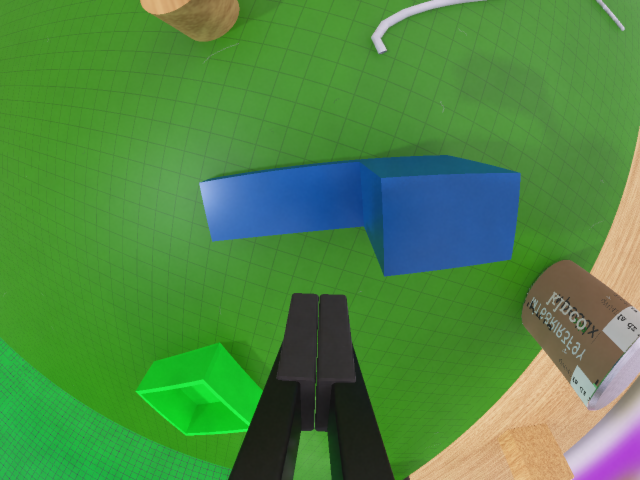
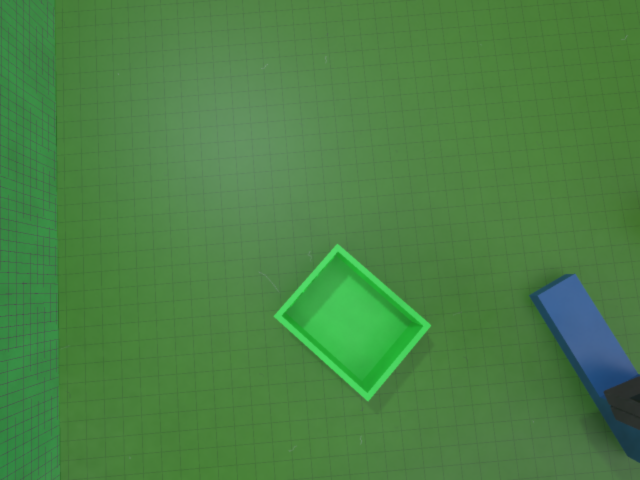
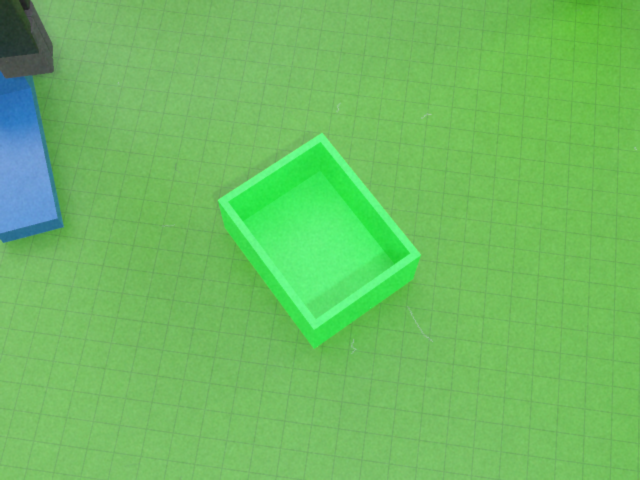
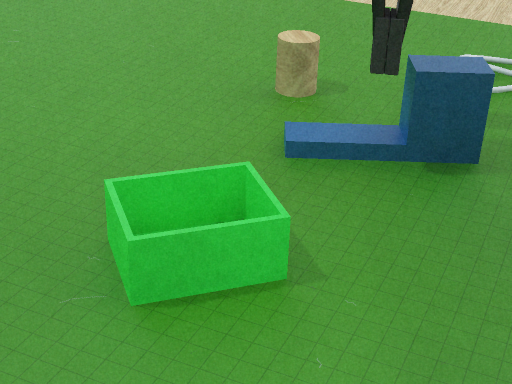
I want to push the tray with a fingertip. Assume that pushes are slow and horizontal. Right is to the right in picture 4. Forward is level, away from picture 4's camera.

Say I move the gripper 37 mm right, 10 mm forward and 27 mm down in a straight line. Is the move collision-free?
No.
